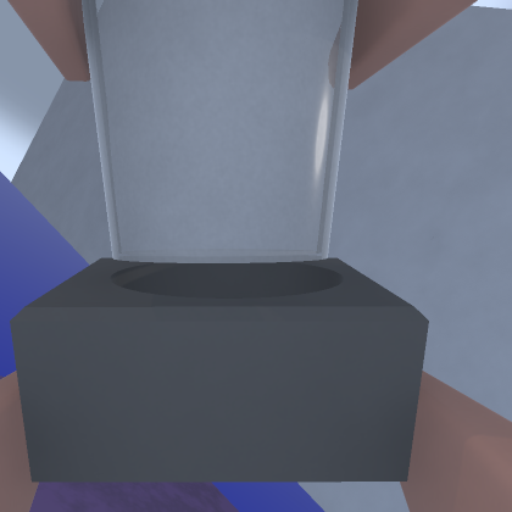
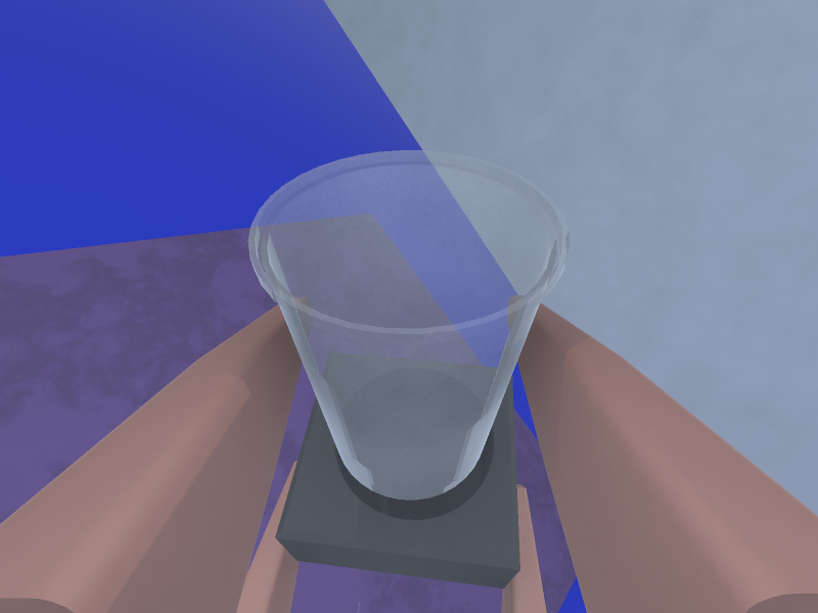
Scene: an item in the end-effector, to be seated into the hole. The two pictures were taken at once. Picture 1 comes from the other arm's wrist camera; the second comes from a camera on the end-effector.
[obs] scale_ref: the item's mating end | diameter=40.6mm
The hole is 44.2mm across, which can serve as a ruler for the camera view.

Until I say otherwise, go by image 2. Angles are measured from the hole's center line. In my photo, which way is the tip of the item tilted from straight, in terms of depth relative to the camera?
Toward the camera
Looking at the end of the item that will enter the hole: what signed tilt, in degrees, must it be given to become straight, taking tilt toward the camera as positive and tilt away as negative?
-5°
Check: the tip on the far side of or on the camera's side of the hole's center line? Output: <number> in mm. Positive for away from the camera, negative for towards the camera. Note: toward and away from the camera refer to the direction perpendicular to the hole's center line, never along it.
1.4
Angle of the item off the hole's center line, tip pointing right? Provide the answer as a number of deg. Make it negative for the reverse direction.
0
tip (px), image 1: (220, 257)
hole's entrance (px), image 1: (226, 274)
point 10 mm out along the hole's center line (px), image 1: (226, 220)
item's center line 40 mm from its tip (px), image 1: (219, 22)
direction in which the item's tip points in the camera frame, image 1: [0.00, 0.97, 0.25]
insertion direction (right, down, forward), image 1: [0.00, 0.94, 0.33]
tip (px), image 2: (410, 425)
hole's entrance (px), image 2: (414, 434)
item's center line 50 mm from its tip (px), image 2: (409, 290)
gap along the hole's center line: 3.2 mm
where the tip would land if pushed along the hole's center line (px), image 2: (410, 430)
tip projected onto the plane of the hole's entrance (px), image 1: (220, 273)
